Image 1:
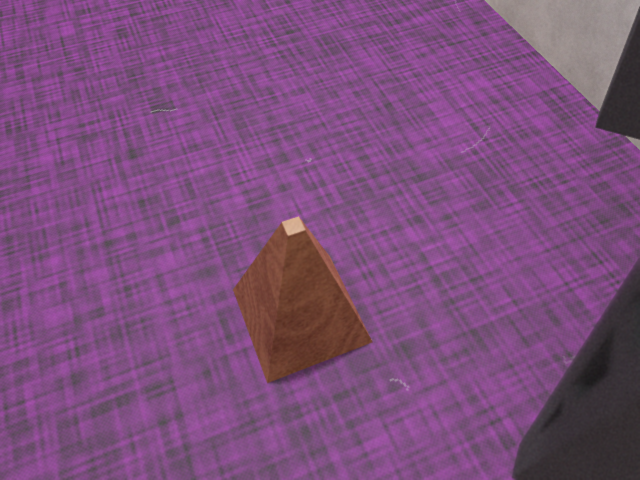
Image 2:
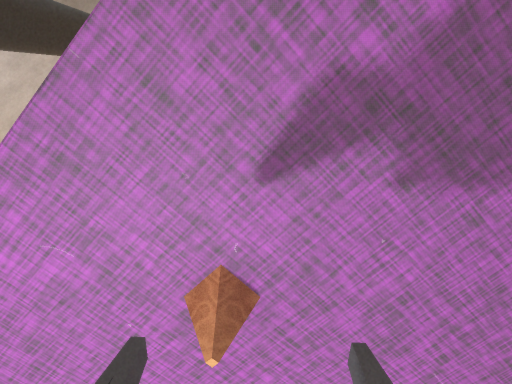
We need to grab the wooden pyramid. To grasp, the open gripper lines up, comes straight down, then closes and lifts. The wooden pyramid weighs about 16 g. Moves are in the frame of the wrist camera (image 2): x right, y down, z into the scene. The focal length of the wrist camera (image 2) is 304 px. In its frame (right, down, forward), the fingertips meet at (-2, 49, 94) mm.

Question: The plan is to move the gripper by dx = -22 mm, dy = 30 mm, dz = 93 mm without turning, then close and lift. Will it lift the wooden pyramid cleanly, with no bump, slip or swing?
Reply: Yes
